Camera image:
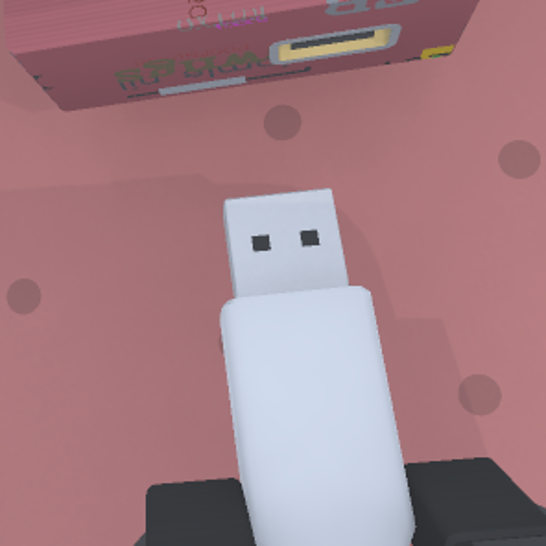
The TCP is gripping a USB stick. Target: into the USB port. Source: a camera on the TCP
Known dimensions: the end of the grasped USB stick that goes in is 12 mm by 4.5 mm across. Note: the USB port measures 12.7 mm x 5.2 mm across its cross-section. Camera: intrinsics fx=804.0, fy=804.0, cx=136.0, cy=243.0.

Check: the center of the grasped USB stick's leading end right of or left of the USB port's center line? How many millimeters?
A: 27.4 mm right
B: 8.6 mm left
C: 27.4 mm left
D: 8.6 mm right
B
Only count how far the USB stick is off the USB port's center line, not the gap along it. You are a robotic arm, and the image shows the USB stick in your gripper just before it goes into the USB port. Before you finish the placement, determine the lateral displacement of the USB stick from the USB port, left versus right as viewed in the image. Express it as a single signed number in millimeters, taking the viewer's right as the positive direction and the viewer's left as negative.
-8.6 mm
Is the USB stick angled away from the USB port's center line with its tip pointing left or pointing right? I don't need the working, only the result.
Left
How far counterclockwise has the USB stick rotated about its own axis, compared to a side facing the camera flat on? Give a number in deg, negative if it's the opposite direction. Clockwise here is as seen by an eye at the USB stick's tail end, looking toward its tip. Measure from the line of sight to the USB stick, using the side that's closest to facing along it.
-8.8
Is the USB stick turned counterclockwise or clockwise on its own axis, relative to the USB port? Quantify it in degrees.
7.8 degrees clockwise
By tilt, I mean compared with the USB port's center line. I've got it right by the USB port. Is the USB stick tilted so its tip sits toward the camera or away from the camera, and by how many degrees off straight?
Tip away from the camera, 9.7°
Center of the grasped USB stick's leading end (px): [275, 200]
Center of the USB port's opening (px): [333, 45]
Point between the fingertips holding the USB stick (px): [320, 502]
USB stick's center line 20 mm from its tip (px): [303, 374]
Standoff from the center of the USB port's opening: 17.6 mm
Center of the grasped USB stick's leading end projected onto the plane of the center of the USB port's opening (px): [258, 53]
